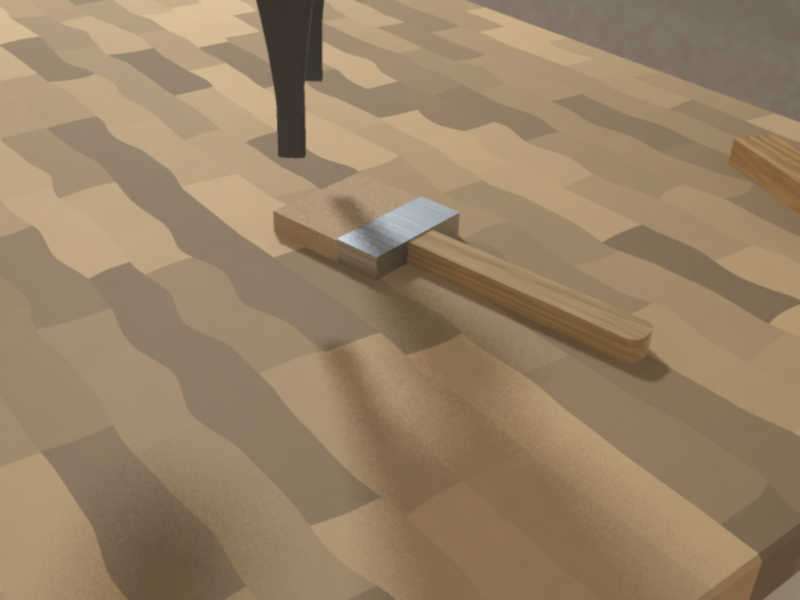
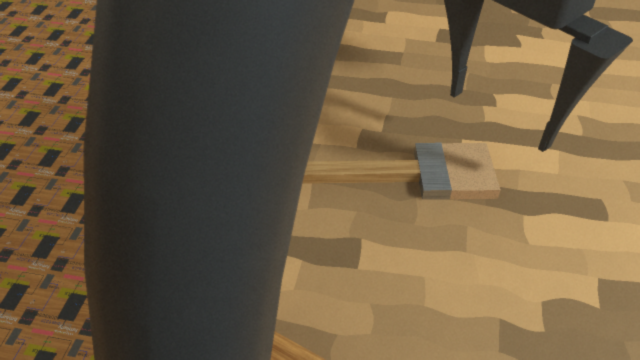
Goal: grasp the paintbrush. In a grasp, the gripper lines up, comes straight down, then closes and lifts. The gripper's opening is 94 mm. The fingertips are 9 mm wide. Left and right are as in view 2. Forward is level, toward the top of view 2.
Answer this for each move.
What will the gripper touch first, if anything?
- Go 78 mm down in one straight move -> The table
